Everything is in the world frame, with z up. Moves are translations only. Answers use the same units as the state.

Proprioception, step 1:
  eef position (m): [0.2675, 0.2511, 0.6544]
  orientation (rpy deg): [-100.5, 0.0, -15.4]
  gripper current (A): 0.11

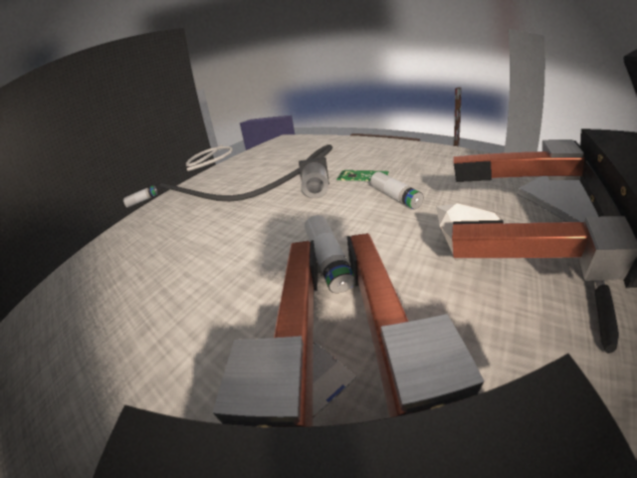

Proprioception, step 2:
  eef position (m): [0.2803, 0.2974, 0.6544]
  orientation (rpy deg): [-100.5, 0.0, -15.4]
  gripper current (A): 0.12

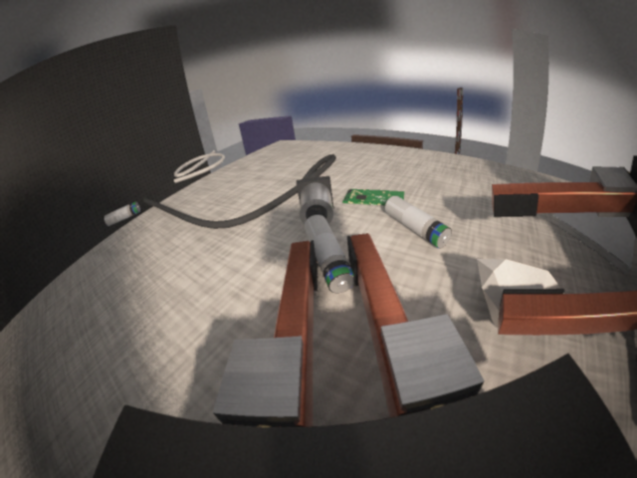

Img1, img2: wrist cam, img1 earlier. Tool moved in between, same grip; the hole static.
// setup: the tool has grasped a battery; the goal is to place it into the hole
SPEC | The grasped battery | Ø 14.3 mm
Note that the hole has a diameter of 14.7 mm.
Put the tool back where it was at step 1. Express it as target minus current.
[-0.0128, -0.0463, 0.0000]
